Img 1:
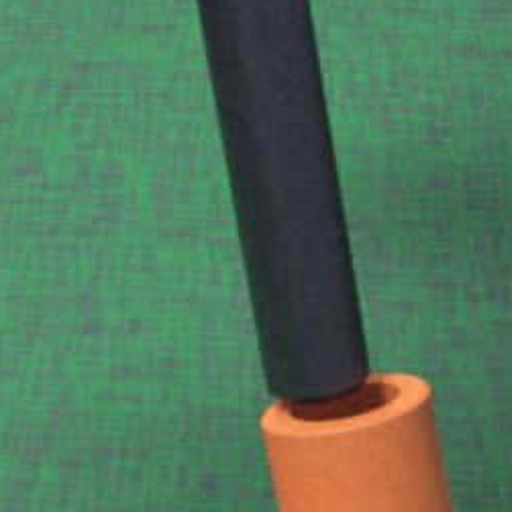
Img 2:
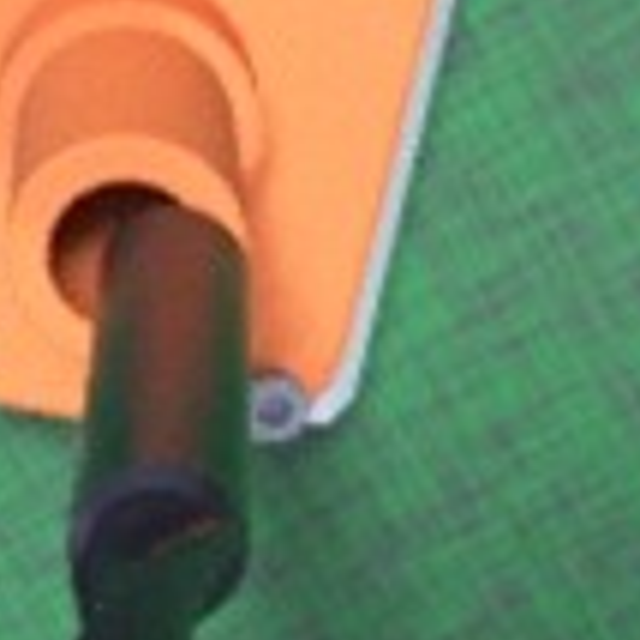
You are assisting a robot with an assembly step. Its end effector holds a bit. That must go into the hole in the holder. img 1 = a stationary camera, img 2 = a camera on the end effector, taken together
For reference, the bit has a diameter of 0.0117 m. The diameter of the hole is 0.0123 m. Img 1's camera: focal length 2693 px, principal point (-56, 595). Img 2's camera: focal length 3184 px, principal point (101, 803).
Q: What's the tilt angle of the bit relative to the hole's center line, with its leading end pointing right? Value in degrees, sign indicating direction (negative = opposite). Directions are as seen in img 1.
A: -2
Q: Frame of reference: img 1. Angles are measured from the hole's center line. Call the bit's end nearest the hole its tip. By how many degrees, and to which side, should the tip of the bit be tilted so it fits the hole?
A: 2° to the right
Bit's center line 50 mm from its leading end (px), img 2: (156, 567)
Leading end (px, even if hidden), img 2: (174, 273)
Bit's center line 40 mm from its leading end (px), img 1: (258, 33)
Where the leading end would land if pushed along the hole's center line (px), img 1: (321, 398)
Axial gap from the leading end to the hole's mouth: 1.0 mm
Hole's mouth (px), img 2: (125, 256)
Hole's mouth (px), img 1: (344, 402)
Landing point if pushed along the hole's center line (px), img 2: (174, 268)
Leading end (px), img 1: (320, 390)
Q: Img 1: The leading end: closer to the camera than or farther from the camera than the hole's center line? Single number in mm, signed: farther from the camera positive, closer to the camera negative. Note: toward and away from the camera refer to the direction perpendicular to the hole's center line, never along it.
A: 3.0
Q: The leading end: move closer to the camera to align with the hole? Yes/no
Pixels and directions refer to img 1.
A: Yes
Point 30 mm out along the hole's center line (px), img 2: (126, 416)
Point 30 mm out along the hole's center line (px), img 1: (290, 136)
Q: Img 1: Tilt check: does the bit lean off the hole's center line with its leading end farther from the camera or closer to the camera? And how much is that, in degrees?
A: Farther, 1°
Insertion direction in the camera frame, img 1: [0.24, 0.91, 0.33]
